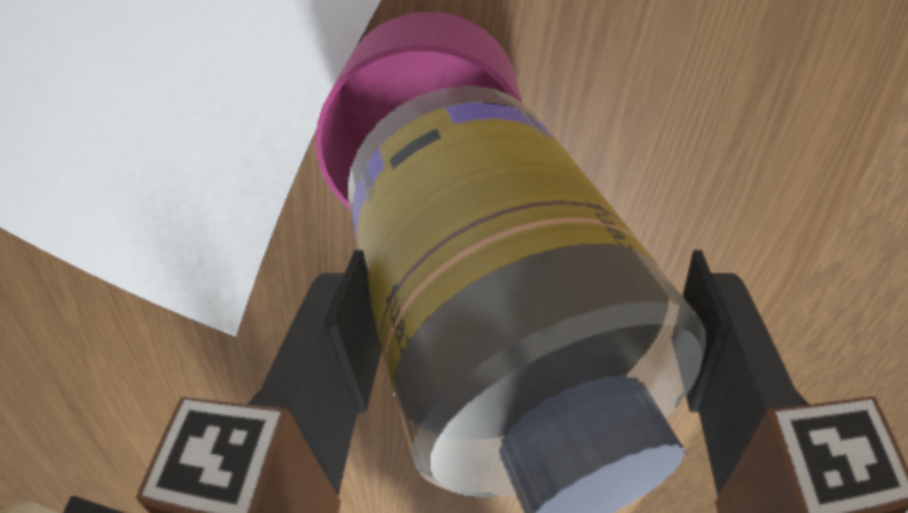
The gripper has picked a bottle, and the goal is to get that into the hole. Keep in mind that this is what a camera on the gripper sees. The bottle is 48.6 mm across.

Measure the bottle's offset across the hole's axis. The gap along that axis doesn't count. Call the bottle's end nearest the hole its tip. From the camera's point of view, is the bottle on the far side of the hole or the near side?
The near side
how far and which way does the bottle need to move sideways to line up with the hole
7.7 mm left
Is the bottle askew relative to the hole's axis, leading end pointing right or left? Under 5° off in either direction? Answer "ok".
Left
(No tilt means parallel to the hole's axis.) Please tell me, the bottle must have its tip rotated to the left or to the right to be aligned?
To the right.
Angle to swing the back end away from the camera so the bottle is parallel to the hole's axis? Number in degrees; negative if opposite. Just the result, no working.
-2
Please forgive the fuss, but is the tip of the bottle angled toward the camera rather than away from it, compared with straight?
Yes
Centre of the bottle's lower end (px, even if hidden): (451, 178)
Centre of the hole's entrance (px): (421, 149)
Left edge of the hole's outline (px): (321, 145)
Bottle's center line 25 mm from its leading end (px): (484, 246)
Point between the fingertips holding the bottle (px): (528, 297)
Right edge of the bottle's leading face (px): (538, 170)
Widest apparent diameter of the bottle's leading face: 190 px
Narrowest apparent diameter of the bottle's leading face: 152 px
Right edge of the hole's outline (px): (523, 155)
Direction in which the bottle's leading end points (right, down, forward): [-0.37, -0.63, 0.68]
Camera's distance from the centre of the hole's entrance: 14.0 cm
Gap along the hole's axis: 16.6 mm
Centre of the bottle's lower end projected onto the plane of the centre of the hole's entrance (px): (451, 145)
